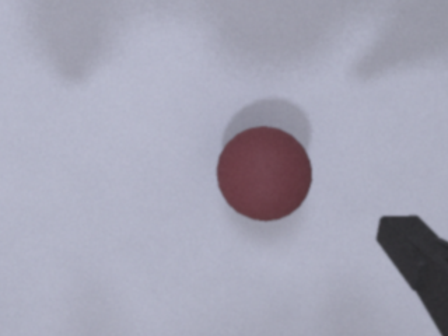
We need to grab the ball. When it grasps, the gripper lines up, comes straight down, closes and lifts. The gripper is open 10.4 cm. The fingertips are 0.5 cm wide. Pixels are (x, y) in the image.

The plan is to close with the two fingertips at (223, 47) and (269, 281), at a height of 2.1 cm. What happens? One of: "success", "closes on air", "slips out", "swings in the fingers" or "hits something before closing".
success
